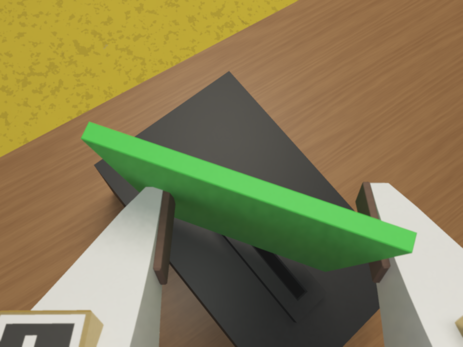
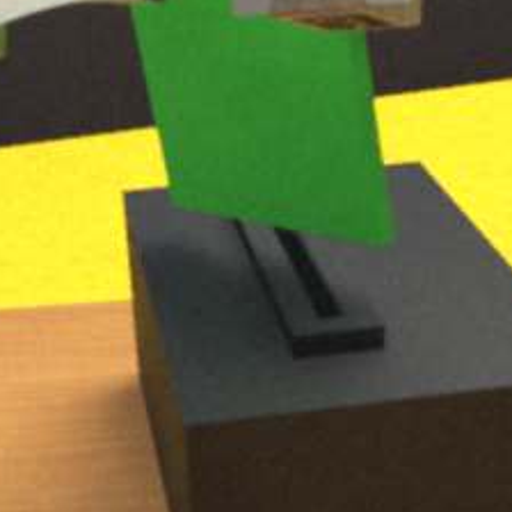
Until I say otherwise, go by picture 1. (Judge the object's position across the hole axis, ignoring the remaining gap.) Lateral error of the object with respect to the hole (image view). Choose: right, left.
Left

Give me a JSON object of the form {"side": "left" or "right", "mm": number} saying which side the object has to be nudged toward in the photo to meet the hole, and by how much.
{"side": "right", "mm": 2.6}

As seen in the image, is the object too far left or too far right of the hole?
Too far left

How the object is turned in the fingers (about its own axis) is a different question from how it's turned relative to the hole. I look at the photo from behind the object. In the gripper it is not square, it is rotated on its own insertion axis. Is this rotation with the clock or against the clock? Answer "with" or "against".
with

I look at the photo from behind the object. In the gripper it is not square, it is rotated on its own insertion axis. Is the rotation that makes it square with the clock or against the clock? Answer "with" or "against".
against

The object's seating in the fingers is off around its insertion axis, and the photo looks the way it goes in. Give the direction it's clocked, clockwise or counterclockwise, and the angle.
clockwise, 20°

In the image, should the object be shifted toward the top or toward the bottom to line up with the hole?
Toward the top

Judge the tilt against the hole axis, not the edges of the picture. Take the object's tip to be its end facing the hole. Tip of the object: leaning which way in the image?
Right

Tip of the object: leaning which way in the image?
Right

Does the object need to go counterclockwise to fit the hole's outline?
No

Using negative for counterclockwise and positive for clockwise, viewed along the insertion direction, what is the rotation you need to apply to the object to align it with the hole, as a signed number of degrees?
+30°

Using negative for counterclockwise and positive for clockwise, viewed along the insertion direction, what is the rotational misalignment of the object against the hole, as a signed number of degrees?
-30°
